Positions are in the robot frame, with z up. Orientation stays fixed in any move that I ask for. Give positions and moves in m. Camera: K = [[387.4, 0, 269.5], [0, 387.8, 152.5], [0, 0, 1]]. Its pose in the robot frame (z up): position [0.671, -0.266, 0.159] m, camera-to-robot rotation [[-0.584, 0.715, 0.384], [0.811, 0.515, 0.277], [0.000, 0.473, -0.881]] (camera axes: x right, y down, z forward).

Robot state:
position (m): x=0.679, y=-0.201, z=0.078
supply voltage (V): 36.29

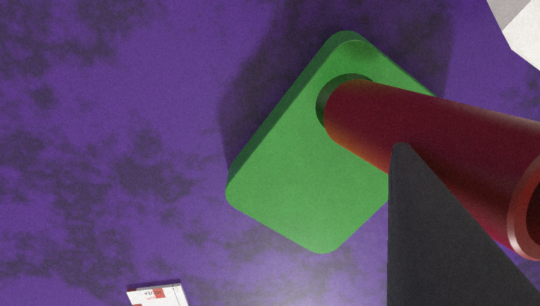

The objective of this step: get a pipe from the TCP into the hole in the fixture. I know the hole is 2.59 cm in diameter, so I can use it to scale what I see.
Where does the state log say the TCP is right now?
x=0.679, y=-0.201, z=0.078
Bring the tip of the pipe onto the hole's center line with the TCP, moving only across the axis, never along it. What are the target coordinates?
x=0.681, y=-0.199, z=0.078
